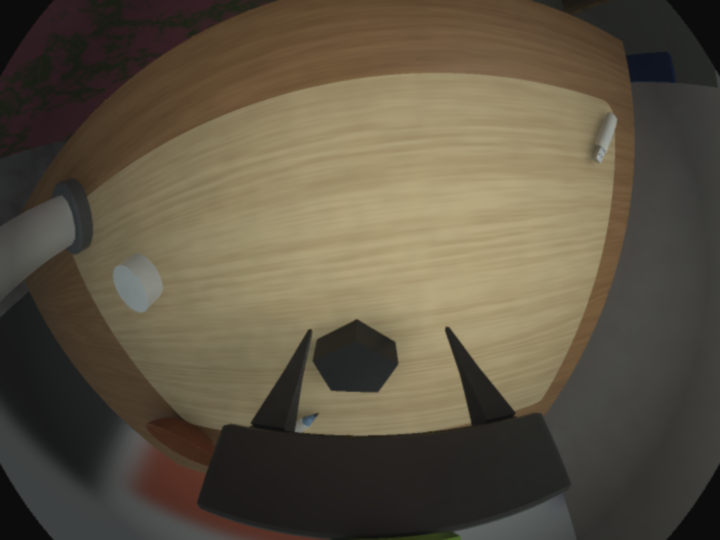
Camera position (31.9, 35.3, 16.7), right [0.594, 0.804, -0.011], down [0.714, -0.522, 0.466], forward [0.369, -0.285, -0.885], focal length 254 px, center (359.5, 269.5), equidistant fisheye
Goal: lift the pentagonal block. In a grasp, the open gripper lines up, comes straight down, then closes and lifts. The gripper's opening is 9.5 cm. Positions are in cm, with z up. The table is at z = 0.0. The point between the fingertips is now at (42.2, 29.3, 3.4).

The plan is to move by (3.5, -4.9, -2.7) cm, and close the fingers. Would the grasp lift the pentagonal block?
Yes
